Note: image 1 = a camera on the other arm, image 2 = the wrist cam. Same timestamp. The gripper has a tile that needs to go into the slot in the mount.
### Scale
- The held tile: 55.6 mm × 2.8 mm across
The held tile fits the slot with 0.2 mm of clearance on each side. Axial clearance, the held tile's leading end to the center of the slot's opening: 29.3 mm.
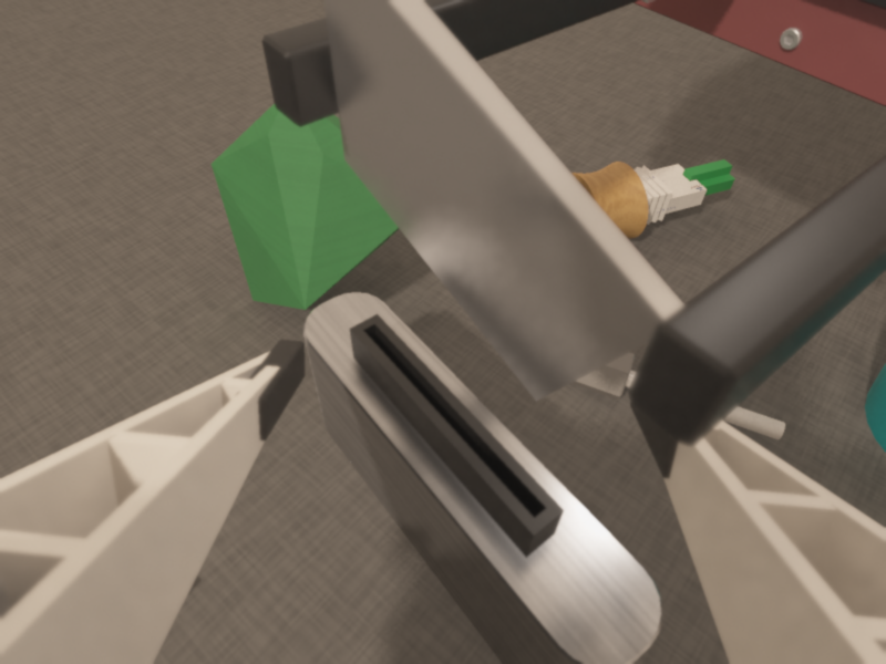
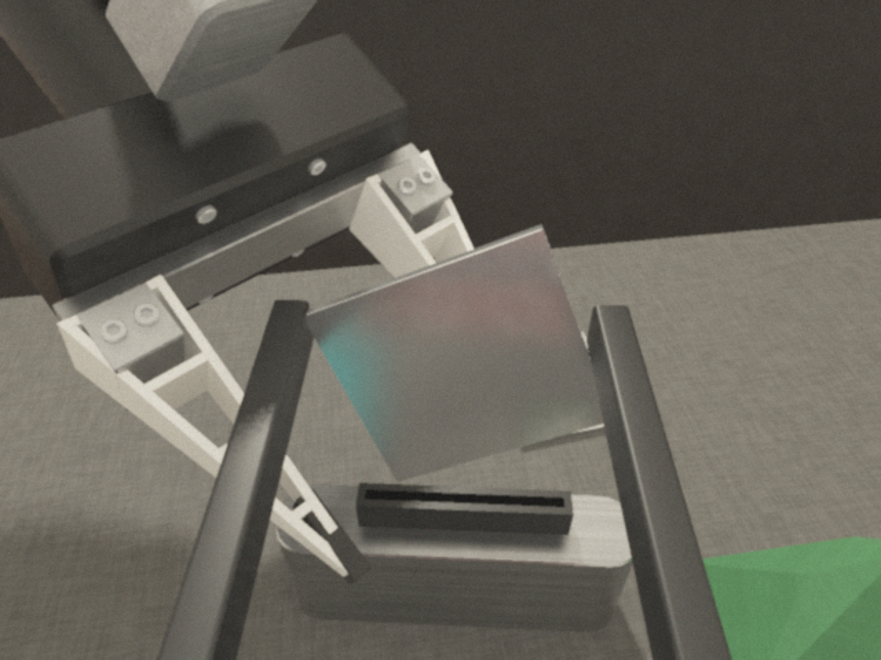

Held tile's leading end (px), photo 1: (443, 272)
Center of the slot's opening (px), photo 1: (444, 409)
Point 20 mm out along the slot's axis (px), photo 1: (447, 347)
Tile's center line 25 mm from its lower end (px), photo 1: (459, 212)
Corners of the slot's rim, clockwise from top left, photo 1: (362, 330), (374, 323), (547, 508), (534, 518)
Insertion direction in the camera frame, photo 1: [-0.02, 0.66, 0.75]
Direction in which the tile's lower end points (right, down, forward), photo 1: [-0.09, 0.24, 0.97]
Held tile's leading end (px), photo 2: (500, 449)
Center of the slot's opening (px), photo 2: (464, 498)
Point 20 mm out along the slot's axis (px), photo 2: (466, 454)
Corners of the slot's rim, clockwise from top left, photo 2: (365, 489), (563, 497), (564, 507), (364, 499)
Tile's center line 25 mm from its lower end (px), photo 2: (462, 368)
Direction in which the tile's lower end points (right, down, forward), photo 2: [0.39, 0.82, 0.42]
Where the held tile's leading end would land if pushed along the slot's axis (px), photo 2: (493, 515)
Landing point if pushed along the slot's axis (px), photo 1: (440, 371)
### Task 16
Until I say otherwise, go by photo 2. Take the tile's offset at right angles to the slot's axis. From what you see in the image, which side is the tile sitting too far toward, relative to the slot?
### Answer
The right
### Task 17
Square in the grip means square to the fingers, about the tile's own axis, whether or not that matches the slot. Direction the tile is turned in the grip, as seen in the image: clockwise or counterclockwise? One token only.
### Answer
clockwise
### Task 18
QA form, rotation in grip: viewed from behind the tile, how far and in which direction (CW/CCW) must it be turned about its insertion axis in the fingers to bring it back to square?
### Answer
3° CCW
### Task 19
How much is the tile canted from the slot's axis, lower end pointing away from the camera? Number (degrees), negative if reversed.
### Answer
-13
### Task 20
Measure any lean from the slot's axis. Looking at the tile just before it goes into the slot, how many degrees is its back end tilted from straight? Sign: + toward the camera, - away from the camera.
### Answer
-13°
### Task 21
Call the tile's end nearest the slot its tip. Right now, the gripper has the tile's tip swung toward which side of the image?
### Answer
Right
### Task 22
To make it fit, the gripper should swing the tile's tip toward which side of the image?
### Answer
Left
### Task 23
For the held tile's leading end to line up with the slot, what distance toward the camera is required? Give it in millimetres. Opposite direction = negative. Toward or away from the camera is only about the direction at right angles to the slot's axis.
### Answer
-5
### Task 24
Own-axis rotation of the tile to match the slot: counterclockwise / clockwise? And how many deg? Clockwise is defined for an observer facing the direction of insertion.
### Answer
Clockwise, 1 degree
